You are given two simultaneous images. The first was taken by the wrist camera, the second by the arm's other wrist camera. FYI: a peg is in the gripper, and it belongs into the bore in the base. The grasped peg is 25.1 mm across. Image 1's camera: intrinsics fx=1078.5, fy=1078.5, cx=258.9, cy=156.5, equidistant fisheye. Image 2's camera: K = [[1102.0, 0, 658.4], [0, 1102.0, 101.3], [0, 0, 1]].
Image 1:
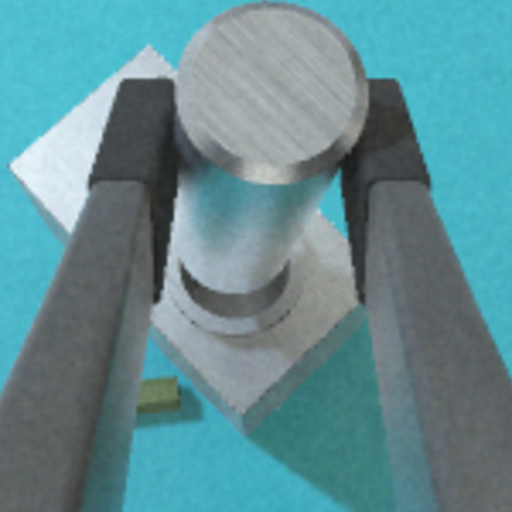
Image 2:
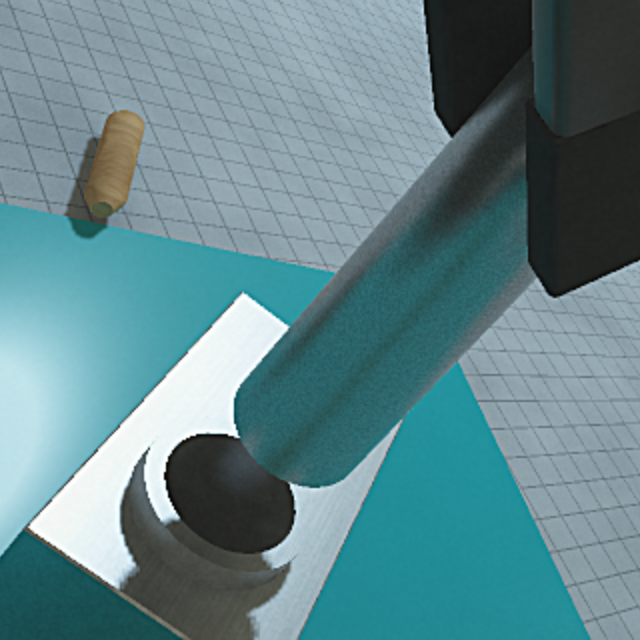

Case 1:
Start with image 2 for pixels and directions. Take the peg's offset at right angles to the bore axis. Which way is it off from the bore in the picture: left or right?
Right

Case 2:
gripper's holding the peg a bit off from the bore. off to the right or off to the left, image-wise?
to the right
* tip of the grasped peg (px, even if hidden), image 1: (233, 238)
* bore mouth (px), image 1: (235, 264)
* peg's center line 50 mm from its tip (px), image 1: (248, 182)
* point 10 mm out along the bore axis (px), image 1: (234, 253)
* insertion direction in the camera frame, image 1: [0.00, 0.33, 0.94]
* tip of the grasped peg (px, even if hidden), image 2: (292, 431)
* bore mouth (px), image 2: (232, 490)
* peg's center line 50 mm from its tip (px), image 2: (456, 251)
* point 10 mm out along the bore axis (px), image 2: (263, 454)
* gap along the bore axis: 0.016 m
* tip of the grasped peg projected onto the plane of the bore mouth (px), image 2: (241, 490)
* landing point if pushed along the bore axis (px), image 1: (235, 256)
